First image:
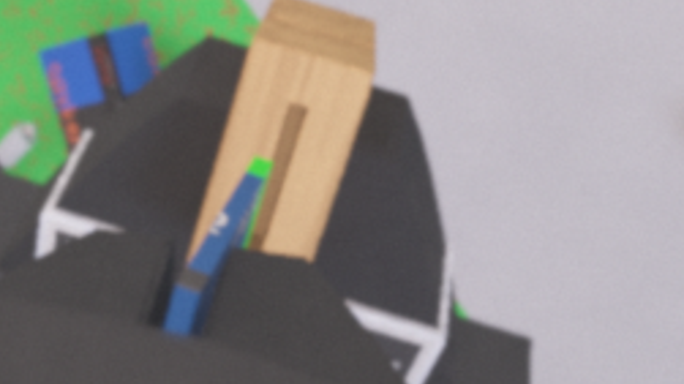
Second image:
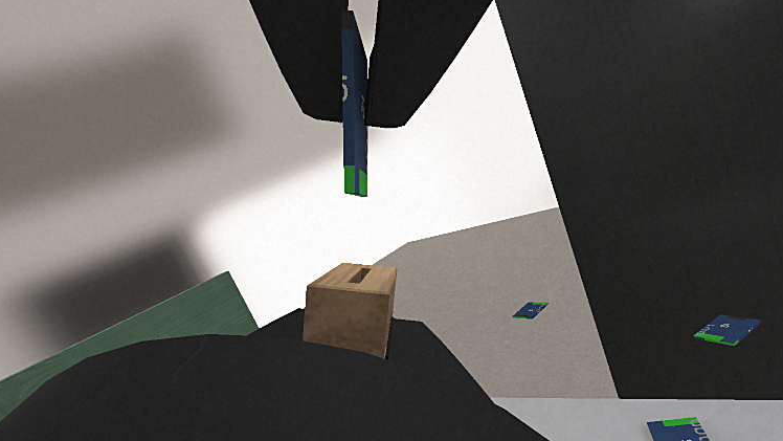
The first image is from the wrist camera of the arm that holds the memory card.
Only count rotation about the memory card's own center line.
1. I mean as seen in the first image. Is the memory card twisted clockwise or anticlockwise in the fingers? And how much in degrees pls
10° clockwise
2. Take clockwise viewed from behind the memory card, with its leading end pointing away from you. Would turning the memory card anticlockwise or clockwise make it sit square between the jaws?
anticlockwise
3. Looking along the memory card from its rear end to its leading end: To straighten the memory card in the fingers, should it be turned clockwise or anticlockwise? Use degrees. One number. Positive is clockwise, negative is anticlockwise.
-10
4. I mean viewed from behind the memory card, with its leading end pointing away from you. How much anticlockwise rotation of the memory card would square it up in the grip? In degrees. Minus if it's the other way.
10
